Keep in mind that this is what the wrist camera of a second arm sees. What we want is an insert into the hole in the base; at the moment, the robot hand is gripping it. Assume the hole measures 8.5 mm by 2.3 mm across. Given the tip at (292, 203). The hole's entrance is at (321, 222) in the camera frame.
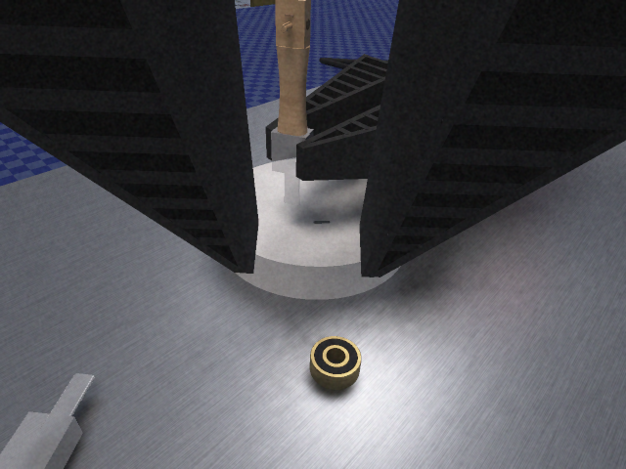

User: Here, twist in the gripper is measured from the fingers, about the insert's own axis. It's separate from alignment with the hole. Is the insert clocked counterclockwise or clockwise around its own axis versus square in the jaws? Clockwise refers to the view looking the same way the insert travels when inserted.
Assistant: Counterclockwise

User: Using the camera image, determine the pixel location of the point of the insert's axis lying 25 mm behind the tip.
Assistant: (292, 153)

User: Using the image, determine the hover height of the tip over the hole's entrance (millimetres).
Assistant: 15.1

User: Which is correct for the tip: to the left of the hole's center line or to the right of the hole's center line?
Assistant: Left

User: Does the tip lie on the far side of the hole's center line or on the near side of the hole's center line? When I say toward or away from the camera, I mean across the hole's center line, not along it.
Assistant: Near side

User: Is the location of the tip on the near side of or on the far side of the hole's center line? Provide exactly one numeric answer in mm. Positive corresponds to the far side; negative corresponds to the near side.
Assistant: -7.9

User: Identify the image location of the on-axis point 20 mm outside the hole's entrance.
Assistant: (323, 186)

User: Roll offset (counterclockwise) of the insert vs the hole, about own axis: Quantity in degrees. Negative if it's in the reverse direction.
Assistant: -23.6

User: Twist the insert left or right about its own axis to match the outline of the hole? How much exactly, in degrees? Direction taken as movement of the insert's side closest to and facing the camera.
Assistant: 23.6° right

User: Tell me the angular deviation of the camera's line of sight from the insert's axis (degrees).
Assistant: 57.5

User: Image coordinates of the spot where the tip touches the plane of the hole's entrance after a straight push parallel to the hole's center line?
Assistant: (291, 230)

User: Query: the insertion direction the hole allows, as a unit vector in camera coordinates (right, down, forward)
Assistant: [-0.03, 0.80, 0.59]

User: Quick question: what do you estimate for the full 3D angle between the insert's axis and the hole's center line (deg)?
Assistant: 0.0
